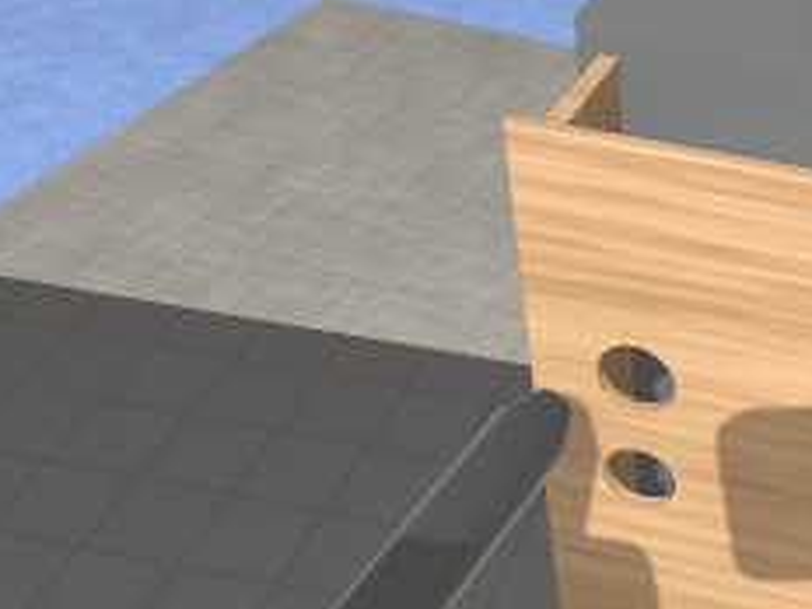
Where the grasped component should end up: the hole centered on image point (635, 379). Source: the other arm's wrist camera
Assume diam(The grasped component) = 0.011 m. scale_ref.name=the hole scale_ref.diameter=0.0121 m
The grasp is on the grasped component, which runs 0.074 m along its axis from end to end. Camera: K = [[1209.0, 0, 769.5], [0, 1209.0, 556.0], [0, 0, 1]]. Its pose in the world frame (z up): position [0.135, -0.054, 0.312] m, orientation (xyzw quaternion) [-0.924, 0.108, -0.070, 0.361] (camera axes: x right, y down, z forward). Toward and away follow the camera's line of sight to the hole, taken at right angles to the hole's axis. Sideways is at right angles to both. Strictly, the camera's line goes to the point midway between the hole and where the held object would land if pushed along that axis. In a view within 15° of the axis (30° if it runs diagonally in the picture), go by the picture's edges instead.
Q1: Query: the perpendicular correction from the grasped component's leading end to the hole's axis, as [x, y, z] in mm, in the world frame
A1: [8.9, -5.0, 2.0]
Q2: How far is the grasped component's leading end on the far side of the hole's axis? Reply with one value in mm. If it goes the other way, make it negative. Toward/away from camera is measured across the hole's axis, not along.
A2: 6
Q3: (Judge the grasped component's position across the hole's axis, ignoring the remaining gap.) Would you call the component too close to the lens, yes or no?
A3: No
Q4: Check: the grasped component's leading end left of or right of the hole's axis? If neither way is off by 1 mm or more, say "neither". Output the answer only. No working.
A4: Left
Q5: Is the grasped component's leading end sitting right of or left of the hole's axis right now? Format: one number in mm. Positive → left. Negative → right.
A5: 8
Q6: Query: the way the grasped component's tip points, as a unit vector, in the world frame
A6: [0.60, 0.80, 0.04]
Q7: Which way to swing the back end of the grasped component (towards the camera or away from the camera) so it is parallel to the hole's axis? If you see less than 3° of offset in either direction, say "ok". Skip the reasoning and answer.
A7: Towards
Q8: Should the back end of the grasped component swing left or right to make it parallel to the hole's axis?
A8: Right
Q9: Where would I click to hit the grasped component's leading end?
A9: [552, 406]
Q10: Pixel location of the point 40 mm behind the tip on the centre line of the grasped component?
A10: [394, 605]
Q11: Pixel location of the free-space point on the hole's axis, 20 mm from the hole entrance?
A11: [586, 469]
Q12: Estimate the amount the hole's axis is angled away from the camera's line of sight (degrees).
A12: 43°
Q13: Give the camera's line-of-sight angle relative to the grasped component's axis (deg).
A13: 52°
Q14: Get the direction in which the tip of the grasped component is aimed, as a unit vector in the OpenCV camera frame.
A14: [0.38, -0.69, 0.61]
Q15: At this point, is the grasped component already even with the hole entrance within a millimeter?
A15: No
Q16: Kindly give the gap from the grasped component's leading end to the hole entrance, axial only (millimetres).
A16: 7 mm
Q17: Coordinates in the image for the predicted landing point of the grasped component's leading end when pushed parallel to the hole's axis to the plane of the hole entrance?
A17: [570, 376]
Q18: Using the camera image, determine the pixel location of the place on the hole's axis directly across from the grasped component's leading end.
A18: [618, 410]
